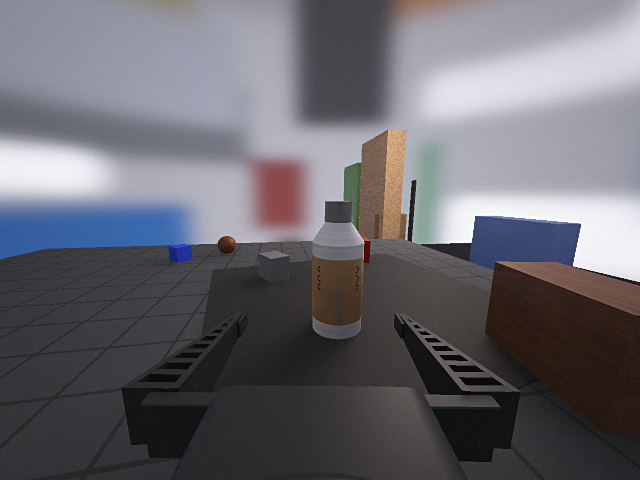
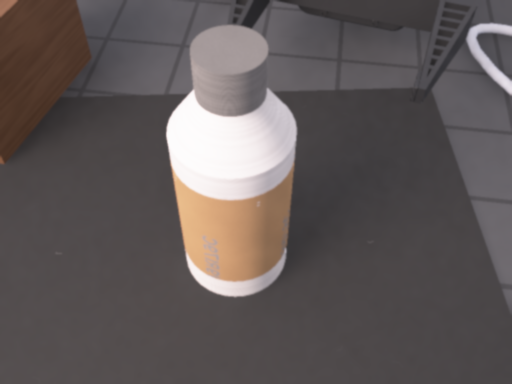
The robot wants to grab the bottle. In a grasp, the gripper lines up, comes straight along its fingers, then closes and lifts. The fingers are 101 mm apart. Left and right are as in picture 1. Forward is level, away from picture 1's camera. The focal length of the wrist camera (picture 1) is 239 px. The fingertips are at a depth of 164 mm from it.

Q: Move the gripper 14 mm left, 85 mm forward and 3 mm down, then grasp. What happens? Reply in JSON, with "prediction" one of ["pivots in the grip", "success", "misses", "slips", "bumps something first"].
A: {"prediction": "bumps something first"}

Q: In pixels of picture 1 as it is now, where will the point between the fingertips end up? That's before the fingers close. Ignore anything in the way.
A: (307, 280)

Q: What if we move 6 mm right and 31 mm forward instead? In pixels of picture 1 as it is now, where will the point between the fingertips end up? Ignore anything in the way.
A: (327, 299)

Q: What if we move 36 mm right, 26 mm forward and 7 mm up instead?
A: (366, 294)
